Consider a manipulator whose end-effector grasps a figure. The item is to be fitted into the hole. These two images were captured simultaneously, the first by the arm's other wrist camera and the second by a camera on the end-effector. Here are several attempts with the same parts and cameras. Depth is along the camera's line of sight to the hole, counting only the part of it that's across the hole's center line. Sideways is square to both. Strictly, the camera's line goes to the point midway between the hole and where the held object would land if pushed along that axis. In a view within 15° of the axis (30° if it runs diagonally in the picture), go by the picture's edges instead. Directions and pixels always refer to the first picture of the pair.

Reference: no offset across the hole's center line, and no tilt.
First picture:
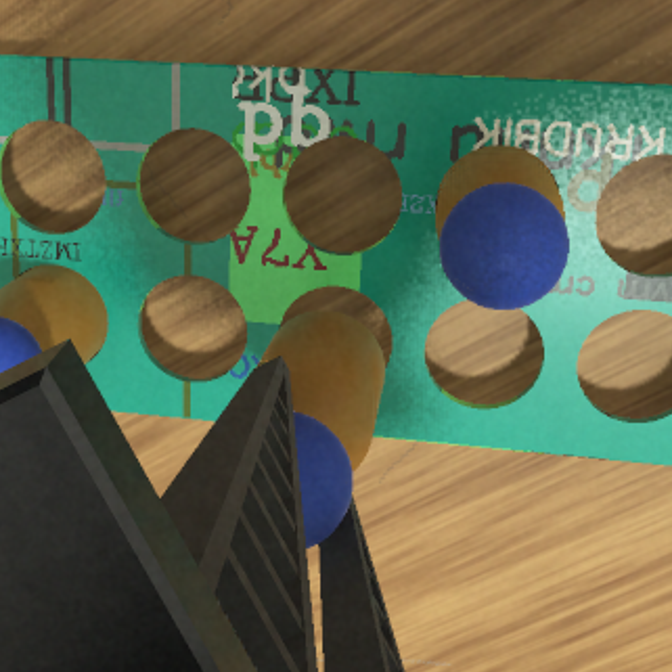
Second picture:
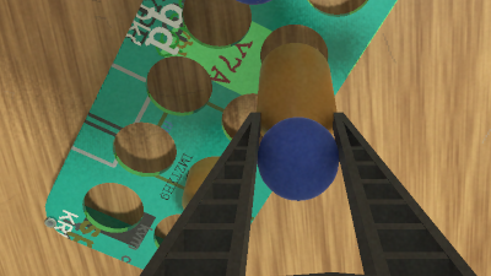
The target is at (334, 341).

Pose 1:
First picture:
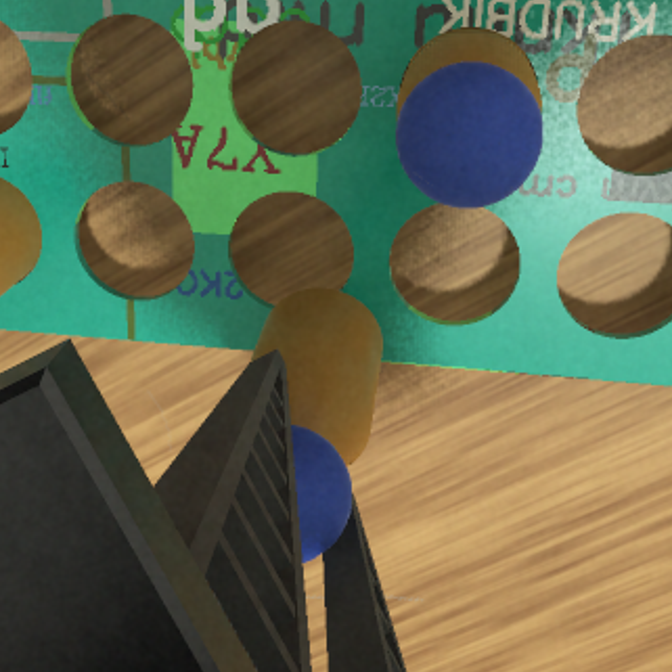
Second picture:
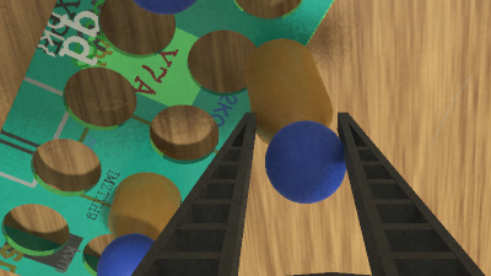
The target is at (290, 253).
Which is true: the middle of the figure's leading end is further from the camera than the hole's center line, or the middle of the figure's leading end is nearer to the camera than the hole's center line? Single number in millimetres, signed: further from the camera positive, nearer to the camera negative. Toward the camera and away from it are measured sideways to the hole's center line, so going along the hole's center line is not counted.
13.9
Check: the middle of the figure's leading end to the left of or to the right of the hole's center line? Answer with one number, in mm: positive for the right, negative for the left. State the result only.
12.1
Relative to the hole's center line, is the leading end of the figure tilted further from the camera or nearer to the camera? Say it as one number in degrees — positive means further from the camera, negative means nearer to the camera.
-5
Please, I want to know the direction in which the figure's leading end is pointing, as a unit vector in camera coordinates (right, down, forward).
[0.15, -0.43, 0.89]

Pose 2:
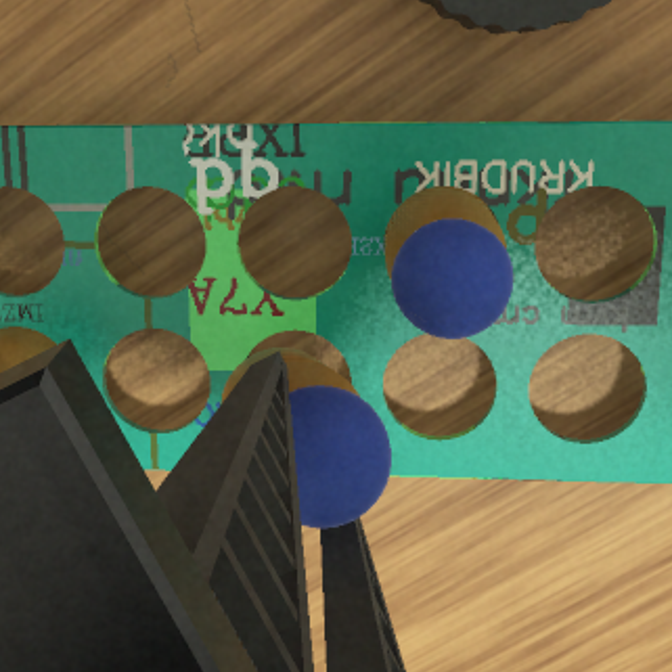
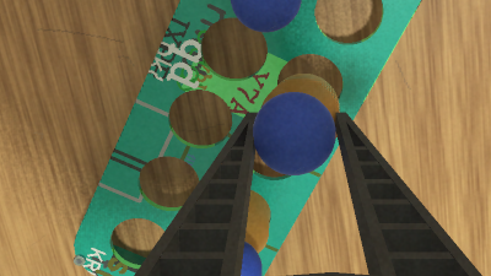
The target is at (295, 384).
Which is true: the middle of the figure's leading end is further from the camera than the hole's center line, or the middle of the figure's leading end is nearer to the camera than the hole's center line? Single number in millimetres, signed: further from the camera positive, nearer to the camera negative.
-1.5
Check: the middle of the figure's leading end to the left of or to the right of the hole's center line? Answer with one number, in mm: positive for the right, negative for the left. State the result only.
-1.7
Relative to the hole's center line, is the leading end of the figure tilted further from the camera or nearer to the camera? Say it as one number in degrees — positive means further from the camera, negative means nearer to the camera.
14
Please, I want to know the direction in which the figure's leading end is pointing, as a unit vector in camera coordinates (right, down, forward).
[-0.12, -0.05, 0.99]

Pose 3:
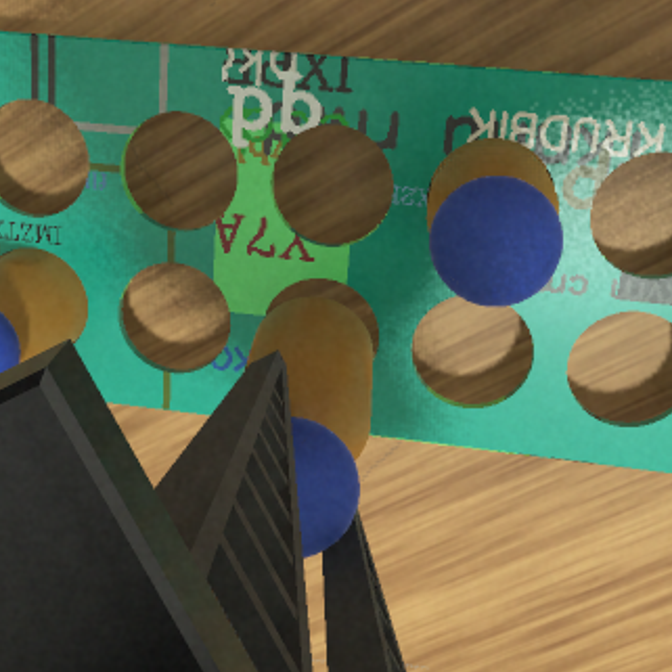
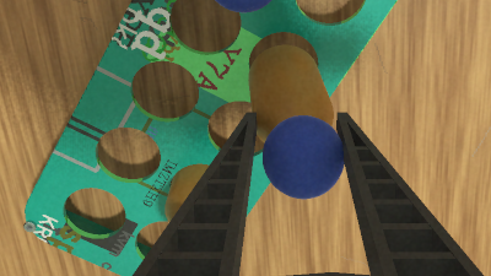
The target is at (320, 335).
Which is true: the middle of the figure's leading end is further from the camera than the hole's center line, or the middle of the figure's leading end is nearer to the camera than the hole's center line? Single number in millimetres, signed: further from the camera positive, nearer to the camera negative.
0.0
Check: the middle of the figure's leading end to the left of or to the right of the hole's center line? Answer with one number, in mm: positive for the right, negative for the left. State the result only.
0.0
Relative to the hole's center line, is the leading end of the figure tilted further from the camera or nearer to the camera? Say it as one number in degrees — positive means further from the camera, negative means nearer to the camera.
-3
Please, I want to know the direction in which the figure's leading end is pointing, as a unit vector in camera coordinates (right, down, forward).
[0.10, -0.36, 0.93]
